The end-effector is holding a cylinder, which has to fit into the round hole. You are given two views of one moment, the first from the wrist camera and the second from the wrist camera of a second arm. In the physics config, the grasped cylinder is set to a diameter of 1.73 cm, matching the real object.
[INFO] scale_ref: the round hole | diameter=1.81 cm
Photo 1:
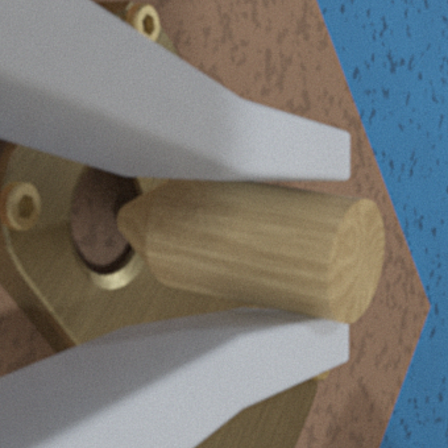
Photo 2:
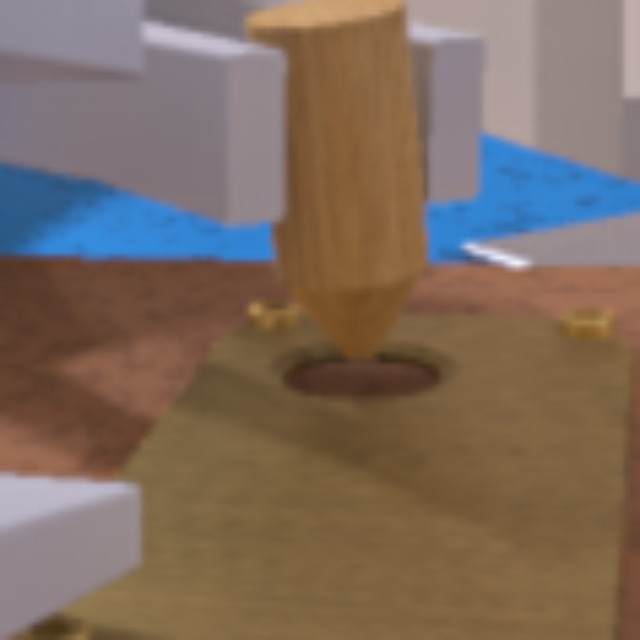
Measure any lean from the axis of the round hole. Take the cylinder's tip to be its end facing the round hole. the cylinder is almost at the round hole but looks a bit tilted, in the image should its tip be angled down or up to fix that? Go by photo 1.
its tip should be angled down.

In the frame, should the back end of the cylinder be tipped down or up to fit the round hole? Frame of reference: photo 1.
up

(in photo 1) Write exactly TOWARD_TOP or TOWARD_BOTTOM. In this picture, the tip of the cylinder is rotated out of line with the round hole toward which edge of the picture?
TOWARD_TOP
